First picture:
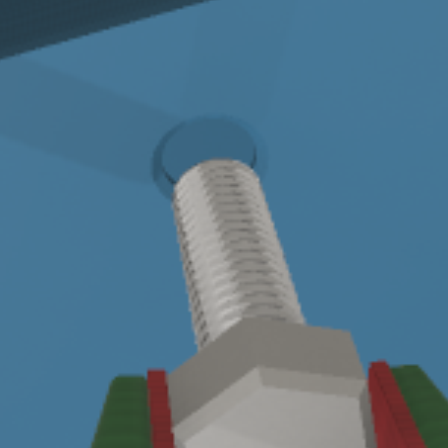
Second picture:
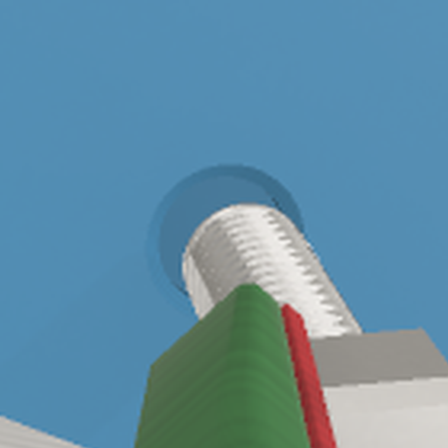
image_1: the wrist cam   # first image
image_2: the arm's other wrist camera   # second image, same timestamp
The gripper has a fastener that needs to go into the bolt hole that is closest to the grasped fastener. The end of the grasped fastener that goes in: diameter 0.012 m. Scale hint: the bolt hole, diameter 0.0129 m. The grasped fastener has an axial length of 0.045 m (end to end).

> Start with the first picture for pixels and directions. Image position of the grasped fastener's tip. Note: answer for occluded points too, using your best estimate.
(216, 195)
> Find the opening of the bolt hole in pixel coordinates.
(210, 164)
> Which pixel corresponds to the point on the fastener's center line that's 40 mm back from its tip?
(270, 417)
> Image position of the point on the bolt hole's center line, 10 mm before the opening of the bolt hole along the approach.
(219, 211)
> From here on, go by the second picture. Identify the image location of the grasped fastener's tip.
(244, 261)
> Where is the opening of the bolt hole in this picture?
(226, 244)
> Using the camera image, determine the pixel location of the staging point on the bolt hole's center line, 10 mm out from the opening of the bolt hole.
(253, 277)
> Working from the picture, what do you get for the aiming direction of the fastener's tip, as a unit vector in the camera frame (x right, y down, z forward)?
[-0.08, -0.17, 0.98]
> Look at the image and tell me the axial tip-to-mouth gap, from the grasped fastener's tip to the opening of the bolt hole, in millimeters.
6.3 mm
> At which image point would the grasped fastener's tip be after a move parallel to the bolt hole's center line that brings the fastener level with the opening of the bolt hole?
(228, 240)
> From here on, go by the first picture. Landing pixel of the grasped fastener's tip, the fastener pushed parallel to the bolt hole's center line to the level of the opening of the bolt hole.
(210, 166)
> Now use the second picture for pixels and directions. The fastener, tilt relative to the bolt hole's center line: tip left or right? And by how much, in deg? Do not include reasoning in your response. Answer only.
Right, 4.4 degrees
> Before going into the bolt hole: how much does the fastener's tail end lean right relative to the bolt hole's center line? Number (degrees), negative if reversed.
-4.4
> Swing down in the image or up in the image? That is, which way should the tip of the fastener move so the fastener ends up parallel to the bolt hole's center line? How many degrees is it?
Down, 3.6 degrees
